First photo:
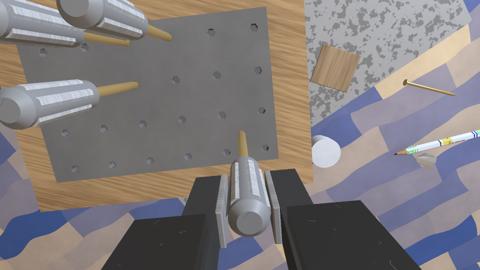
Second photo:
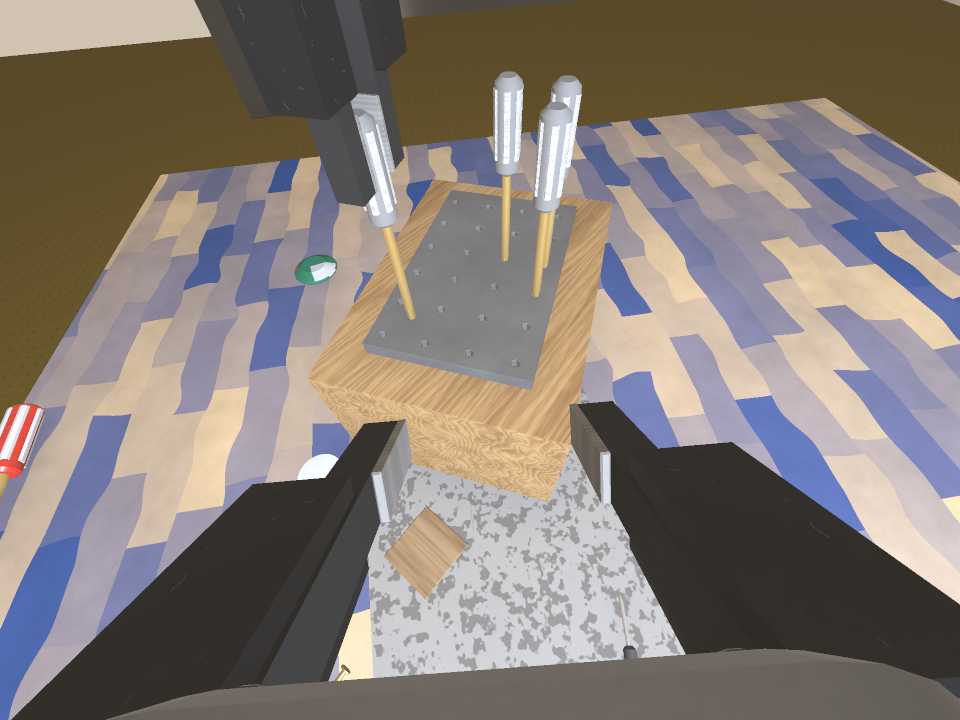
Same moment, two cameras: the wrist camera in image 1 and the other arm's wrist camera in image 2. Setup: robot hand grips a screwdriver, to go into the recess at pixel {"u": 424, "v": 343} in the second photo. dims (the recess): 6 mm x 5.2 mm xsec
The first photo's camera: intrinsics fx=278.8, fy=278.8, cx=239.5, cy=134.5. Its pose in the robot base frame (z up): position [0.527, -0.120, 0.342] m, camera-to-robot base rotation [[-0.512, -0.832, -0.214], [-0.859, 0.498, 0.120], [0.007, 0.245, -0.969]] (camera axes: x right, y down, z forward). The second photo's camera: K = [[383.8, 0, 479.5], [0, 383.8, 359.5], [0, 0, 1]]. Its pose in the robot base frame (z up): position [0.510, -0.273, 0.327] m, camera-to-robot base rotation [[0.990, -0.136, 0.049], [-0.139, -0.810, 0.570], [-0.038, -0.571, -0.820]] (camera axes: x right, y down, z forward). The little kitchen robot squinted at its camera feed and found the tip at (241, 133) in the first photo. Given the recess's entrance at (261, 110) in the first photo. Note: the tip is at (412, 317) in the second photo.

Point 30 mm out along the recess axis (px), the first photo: (265, 118)
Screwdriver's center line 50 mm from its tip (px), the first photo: (243, 153)
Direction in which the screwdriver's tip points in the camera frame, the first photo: [-0.02, -0.24, 0.97]
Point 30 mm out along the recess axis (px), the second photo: (416, 312)
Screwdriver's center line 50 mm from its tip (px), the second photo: (395, 259)
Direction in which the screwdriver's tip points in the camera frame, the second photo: [0.04, 0.56, 0.83]
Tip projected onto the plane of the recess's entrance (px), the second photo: (412, 319)
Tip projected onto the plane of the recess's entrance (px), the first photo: (241, 132)

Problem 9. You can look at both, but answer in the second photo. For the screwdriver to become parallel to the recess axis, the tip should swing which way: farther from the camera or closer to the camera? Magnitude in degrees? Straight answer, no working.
0°

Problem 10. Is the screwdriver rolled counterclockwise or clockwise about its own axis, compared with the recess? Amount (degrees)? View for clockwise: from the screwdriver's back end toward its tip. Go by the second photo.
Unclear from this view: somewhere between 18° clockwise and 14° counterclockwise. I'd look again from closer, or from another side.

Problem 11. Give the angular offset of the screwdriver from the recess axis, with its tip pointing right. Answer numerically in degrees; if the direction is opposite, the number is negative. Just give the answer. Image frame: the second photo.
0

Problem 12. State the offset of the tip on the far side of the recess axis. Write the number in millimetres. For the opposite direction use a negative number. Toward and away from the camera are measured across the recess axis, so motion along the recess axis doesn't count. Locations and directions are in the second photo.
+22.8
